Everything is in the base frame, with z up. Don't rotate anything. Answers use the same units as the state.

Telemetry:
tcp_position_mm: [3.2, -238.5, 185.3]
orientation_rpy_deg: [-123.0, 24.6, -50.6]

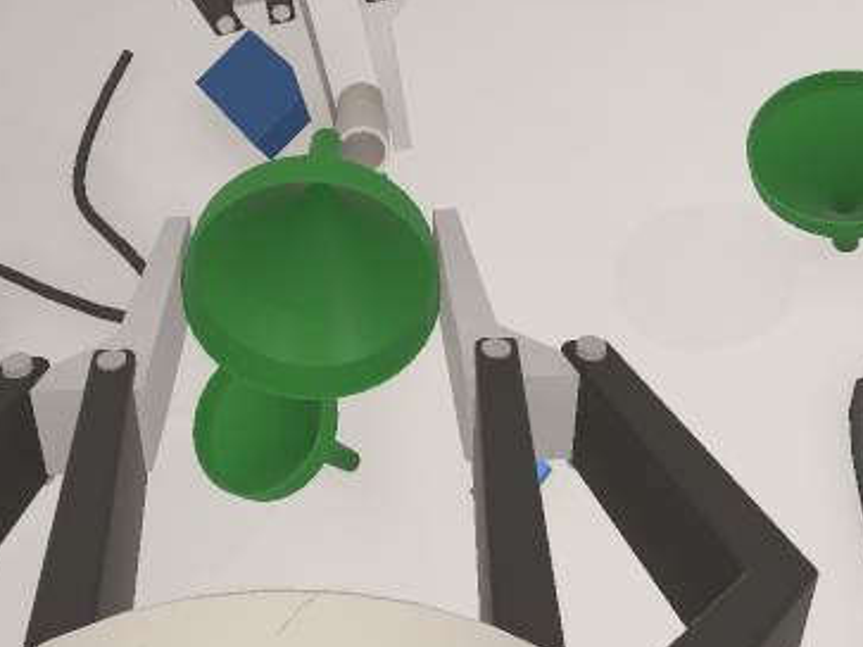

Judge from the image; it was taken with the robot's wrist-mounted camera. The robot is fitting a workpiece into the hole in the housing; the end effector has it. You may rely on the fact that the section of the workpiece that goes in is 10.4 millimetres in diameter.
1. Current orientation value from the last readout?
[-123.0, 24.6, -50.6]
